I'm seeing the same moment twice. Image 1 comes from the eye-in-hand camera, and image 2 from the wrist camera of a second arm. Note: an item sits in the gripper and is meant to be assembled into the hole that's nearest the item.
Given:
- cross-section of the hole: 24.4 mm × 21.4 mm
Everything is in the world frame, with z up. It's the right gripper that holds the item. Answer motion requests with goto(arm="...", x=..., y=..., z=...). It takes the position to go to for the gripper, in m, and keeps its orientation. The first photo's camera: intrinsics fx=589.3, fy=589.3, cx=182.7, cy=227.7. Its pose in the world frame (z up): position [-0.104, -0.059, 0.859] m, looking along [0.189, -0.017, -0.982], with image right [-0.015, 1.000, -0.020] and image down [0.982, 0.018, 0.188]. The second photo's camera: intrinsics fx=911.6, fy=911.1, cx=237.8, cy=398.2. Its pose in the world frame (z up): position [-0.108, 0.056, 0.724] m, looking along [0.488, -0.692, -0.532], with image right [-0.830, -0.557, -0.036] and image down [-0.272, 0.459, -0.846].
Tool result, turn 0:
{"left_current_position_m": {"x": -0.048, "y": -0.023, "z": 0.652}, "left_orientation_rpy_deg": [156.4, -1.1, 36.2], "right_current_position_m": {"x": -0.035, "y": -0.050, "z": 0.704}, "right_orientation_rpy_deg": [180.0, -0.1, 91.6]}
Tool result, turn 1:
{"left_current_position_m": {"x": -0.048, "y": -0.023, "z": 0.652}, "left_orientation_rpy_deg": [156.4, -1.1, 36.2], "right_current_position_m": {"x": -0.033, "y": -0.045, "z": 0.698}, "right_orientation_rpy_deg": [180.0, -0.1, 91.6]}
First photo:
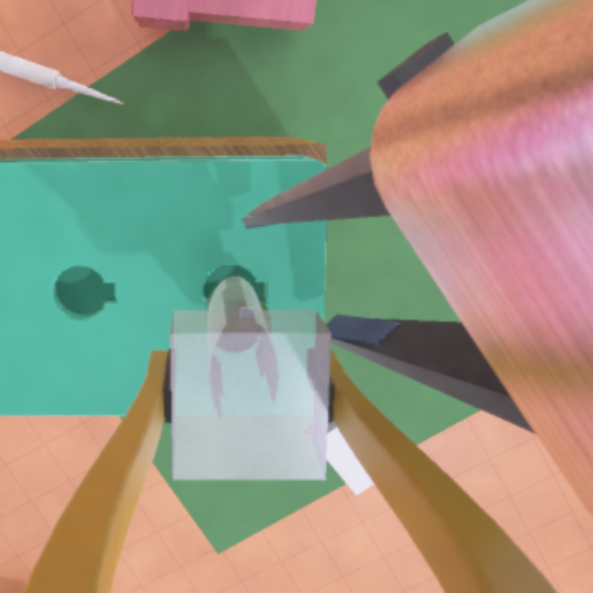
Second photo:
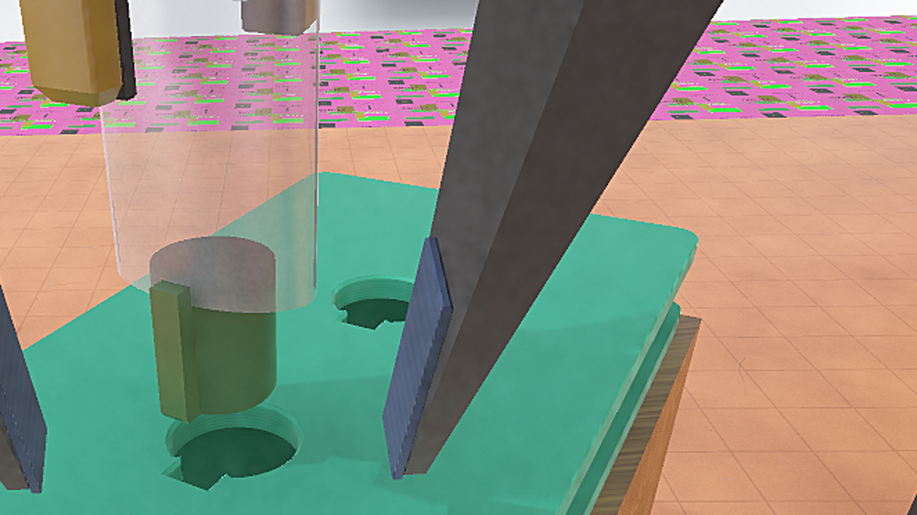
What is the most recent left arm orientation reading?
[156.4, -1.1, 36.2]
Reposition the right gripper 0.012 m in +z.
goto(arm="right", x=-0.033, y=-0.045, z=0.710)
